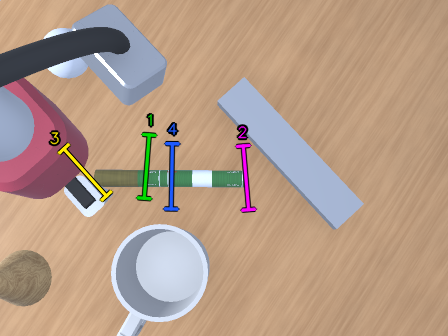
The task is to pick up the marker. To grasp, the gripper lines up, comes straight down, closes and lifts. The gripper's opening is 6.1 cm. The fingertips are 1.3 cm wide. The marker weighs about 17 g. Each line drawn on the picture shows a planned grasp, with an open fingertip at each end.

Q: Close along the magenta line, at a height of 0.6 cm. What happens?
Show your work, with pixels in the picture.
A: Open fingertips: (243, 145) and (248, 209)
Way in: clear.
The fingers overlap it by 1.0 cm from their tips.
Width at the pads: 1.5 cm
Once gripped, the pads press on it head-on.
Weight: about 17 g
Center of mass: (170, 178), 6.9 cm horizontally from the middle of where it's gripped
The pads can hold that.
Answer: It's held firmly, and lifts cleanly.
